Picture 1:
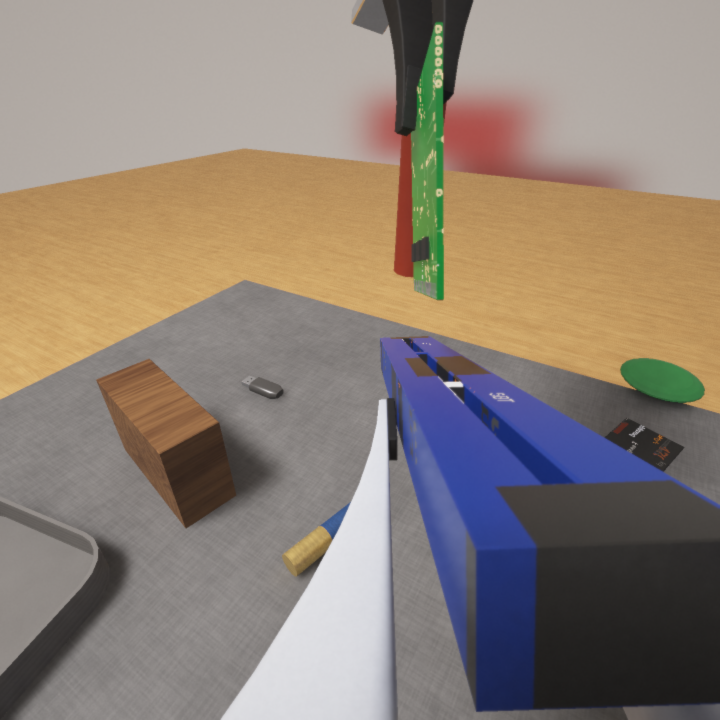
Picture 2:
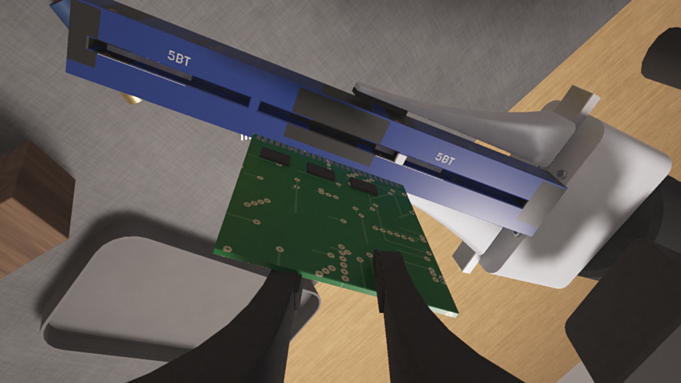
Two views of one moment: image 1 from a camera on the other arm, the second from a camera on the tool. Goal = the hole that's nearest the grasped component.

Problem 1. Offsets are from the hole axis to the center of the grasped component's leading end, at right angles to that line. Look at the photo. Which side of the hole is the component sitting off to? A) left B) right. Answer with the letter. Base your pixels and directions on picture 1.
A

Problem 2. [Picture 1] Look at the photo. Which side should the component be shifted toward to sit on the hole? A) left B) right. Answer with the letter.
B

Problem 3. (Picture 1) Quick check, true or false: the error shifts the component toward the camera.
True

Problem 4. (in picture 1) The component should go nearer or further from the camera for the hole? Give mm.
Further, 1.8 mm.

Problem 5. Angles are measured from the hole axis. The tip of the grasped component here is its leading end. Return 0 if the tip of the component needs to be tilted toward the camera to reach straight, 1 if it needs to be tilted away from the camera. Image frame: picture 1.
0

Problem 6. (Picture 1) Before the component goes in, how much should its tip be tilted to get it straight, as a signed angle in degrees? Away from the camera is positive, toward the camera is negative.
-3°

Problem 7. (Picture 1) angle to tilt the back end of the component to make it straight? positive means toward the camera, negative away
-3°
